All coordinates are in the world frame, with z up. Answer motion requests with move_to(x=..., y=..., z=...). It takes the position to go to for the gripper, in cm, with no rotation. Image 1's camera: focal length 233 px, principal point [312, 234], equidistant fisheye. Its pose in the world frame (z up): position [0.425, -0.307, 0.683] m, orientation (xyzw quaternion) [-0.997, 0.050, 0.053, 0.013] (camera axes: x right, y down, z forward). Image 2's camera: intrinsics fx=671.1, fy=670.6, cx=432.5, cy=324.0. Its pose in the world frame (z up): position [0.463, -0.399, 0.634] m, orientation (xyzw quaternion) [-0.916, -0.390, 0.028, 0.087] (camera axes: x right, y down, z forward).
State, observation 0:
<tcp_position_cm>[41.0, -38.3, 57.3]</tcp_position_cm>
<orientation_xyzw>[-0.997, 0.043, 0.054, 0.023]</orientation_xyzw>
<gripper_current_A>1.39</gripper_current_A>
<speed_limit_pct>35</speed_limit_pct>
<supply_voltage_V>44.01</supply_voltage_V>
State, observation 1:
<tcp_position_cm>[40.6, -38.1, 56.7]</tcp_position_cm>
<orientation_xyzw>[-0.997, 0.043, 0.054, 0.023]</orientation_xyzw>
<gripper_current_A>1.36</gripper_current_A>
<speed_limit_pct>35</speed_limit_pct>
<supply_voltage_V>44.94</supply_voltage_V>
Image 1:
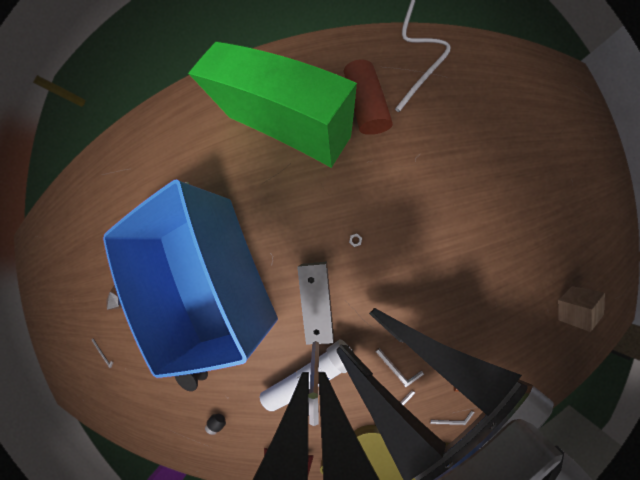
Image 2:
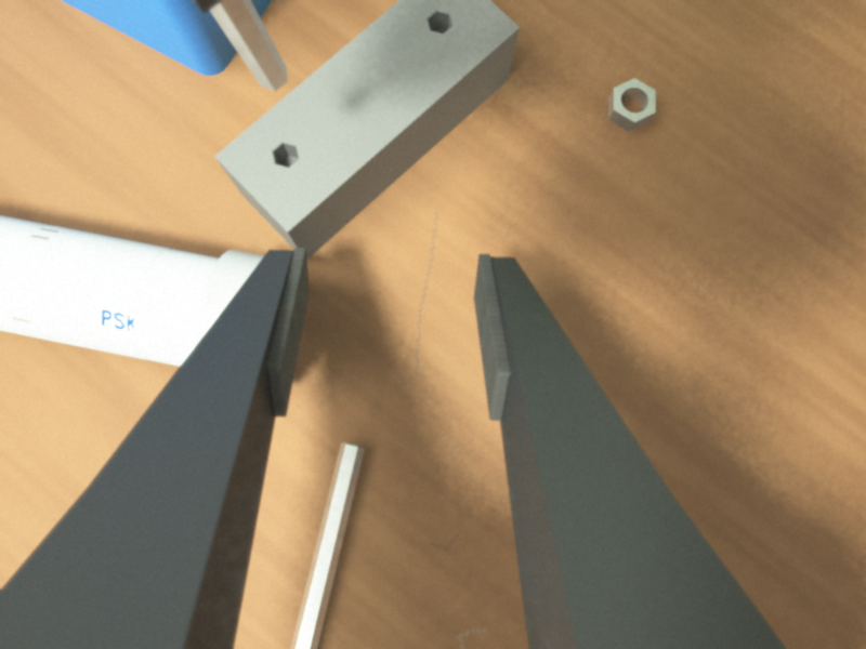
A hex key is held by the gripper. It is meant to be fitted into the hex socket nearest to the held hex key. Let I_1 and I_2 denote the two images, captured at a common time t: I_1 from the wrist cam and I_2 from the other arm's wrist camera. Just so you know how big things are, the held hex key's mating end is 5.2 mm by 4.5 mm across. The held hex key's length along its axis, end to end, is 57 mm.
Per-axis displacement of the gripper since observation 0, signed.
[-0.4, 0.2, -0.6]
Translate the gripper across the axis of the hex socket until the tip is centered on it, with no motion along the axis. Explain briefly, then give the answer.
Now at [40.6, -38.1, 56.7]
Move by [-0.2, -0.3, 0.0]
x: 40.6 - 0.2 = 40.4
y: -38.1 - 0.3 = -38.4
z: 56.7 + 0.0 = 56.7
=> move_to(x=40.4, y=-38.4, z=56.7)
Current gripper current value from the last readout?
1.36 A
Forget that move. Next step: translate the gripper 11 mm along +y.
move_to(x=40.6, y=-37.0, z=56.7)
